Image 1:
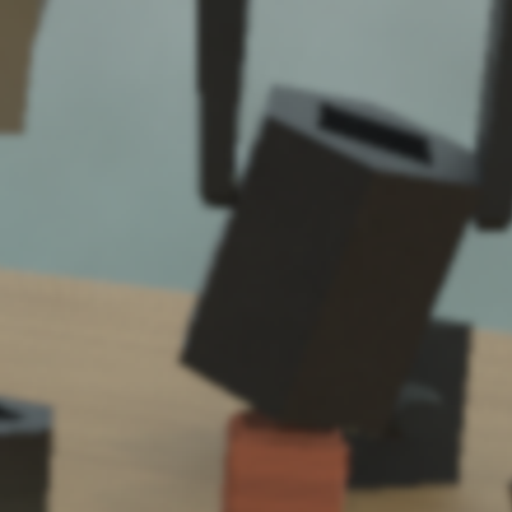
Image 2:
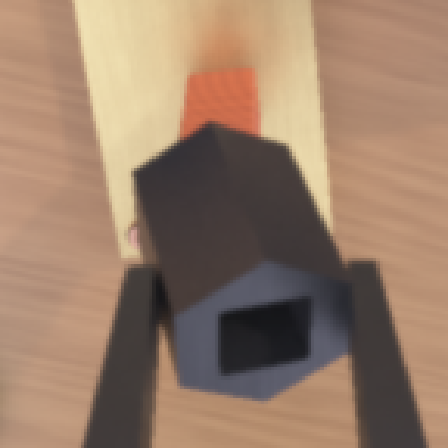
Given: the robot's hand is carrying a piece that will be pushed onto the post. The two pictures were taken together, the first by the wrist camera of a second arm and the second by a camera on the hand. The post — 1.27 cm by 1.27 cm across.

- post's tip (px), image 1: x=286, y=422
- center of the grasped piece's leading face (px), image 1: x=281, y=377
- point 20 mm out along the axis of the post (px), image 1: x=300, y=249
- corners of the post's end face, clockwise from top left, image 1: x=237, y=408, x=328, y=415, x=339, y=436, x=243, y=429
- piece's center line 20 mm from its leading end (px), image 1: x=340, y=222
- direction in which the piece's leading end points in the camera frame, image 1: [-0.28, 0.90, 0.33]
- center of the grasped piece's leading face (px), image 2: x=211, y=192
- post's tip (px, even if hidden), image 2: x=219, y=198
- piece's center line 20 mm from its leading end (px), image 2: x=244, y=281
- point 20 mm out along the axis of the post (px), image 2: x=215, y=268
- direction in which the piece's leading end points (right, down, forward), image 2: [-0.25, -0.59, 0.77]
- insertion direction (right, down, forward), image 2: [0.01, -0.46, 0.89]
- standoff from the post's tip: 4 mm
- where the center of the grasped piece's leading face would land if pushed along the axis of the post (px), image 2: x=212, y=178
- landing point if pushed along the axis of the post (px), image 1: x=278, y=414
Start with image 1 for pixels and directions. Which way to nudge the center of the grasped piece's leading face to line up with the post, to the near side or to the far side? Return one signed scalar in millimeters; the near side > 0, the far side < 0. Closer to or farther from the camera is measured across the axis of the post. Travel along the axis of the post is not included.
4
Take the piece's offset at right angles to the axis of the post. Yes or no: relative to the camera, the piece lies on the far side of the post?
Yes
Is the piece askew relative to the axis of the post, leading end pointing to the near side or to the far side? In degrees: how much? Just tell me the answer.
far side, 11°
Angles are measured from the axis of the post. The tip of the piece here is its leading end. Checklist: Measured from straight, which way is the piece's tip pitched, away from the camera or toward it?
The tip is pitched 11° away from the camera.
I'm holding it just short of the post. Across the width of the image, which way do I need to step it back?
To the right.
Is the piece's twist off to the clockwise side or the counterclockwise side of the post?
clockwise
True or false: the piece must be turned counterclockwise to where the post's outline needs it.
True
